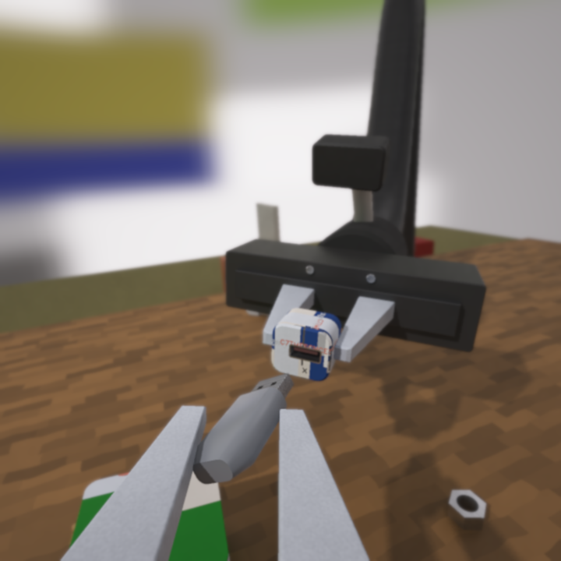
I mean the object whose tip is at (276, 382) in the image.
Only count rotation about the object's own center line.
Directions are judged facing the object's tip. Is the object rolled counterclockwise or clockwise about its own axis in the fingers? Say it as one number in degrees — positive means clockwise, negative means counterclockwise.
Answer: 30.3
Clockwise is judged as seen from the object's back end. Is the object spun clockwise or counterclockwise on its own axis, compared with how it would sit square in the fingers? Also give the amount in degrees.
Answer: Counterclockwise, 30.3°
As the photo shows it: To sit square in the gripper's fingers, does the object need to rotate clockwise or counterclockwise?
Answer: Clockwise
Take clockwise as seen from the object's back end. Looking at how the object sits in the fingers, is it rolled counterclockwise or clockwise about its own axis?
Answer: Counterclockwise
